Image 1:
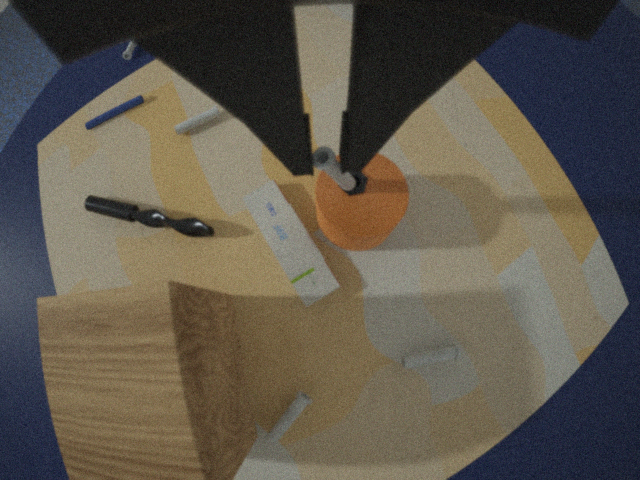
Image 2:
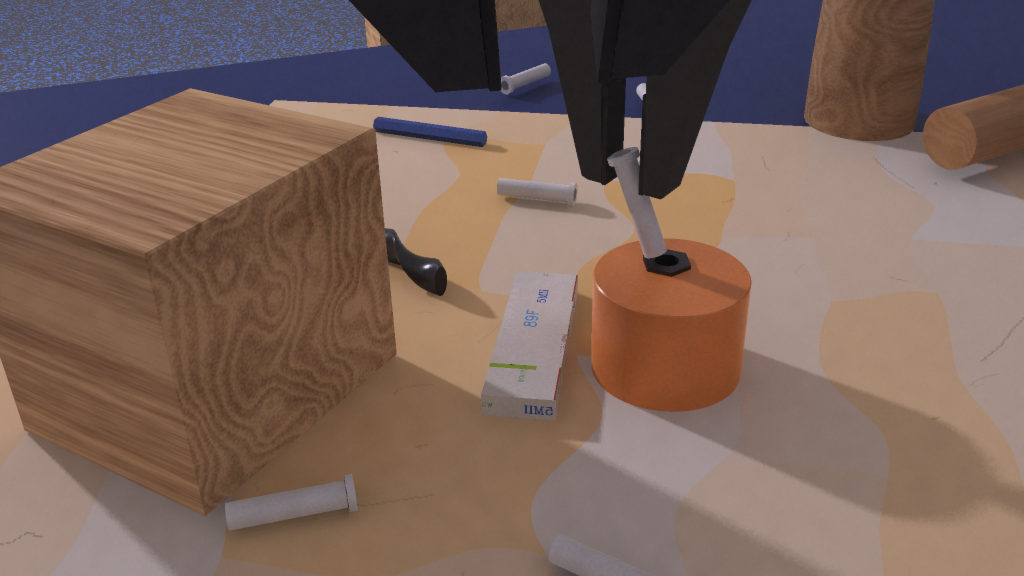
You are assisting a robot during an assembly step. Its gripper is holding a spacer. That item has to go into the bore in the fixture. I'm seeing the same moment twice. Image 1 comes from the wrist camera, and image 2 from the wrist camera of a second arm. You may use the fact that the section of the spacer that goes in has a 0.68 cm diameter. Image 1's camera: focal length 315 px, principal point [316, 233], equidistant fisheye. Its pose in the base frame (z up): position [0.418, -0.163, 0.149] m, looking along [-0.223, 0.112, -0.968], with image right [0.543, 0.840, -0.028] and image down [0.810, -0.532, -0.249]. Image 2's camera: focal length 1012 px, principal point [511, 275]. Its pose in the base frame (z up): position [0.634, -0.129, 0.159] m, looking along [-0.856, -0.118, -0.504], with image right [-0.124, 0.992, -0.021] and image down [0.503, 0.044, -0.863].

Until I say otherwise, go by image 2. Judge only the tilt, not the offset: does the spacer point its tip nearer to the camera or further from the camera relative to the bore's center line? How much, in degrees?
nearer, 9°
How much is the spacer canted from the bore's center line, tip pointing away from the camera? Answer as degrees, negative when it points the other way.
-9
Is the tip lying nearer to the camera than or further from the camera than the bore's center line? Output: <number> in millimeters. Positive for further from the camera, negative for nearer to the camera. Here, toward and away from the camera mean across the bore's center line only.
-1
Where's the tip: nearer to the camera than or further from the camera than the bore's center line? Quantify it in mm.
nearer, 1 mm
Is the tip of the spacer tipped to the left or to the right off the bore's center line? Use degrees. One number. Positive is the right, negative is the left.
20
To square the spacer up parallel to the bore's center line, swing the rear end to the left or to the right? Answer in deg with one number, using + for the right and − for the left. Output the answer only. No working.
20
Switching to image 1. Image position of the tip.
[348, 183]
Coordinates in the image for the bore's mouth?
[353, 181]
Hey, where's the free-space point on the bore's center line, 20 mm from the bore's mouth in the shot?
[357, 161]
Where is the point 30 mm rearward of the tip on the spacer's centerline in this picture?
[323, 158]
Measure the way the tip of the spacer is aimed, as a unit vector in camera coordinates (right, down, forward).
[0.40, 0.17, 0.90]
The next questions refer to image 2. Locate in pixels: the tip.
[655, 253]
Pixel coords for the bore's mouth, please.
[666, 260]
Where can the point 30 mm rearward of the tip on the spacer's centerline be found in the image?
[623, 156]
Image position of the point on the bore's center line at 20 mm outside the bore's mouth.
[670, 197]
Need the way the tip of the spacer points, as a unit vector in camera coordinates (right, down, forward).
[0.34, 0.89, 0.30]
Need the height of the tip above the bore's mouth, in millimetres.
2 mm
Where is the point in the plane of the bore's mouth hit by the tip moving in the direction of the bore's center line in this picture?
[655, 260]
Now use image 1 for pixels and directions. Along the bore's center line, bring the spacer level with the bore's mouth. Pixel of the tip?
[348, 185]
